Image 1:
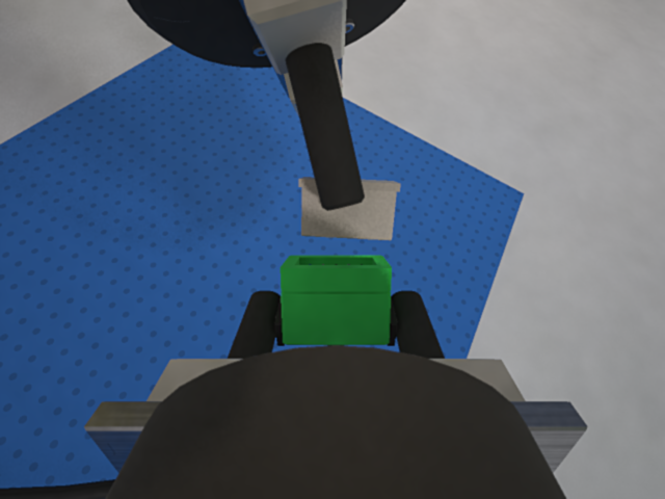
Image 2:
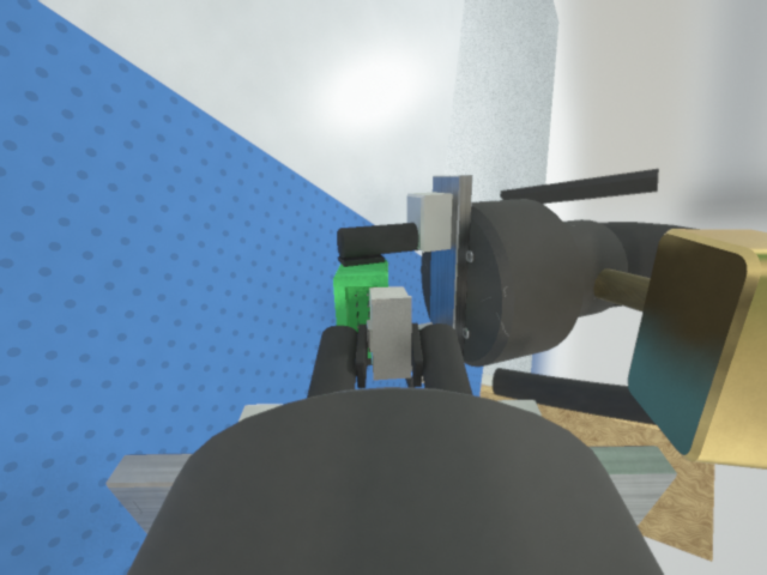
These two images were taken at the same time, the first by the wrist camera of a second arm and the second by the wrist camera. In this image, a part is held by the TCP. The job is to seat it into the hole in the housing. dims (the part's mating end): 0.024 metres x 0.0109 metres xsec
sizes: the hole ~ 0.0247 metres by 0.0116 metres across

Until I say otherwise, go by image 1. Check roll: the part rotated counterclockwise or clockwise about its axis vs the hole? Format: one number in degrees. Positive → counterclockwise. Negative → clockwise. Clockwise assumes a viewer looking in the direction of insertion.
-1
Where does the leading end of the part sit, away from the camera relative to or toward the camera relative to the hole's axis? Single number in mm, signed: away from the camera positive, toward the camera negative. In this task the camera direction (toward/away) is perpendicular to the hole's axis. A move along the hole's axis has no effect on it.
-9
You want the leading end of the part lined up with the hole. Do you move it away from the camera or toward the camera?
Away
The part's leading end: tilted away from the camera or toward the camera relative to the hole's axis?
Away
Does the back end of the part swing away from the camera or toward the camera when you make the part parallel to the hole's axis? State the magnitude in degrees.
Away, 6°
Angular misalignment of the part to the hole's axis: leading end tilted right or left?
Left
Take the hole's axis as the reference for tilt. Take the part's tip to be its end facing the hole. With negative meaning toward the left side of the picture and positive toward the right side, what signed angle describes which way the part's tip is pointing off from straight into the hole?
-3°
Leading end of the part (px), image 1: (346, 233)
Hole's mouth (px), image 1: (335, 261)
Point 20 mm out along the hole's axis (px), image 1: (335, 197)
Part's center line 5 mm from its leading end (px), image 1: (347, 216)
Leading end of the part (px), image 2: (386, 321)
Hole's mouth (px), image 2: (362, 318)
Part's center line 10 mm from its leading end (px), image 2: (390, 333)
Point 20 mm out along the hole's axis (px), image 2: (358, 344)
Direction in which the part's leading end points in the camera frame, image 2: [-0.11, -0.27, 0.96]
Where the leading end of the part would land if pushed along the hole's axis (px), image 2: (386, 310)
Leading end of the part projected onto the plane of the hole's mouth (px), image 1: (345, 267)
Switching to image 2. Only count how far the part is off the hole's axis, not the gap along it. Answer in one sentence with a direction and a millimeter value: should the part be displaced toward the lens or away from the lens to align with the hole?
It should be displaced 4 mm away from the lens.
